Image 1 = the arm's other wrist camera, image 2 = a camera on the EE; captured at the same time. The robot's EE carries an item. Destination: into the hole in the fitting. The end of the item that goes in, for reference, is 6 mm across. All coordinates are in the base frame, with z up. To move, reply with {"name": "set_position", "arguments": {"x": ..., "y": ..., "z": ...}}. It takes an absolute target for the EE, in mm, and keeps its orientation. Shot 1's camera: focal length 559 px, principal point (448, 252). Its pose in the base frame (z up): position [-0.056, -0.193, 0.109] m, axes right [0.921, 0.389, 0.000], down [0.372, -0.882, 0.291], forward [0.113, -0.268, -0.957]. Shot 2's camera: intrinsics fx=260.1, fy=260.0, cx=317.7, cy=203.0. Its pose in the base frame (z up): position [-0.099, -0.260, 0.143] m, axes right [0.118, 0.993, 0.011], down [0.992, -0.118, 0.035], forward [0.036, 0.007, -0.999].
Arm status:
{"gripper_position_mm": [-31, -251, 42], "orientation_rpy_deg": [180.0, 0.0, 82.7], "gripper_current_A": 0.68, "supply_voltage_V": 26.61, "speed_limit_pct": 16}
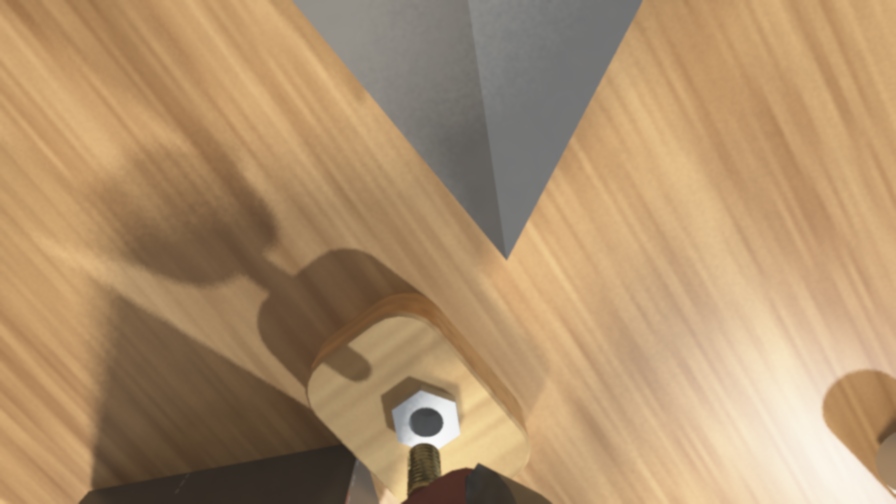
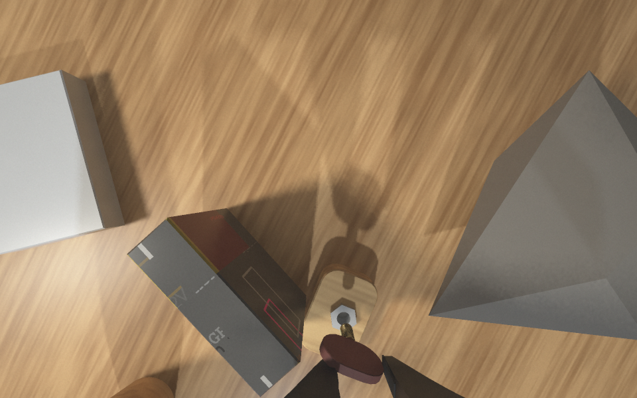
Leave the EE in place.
{"name": "set_position", "arguments": {"x": -31, "y": -251, "z": 42}}

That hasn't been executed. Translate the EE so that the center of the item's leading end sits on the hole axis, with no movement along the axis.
{"name": "set_position", "arguments": {"x": -31, "y": -251, "z": 42}}
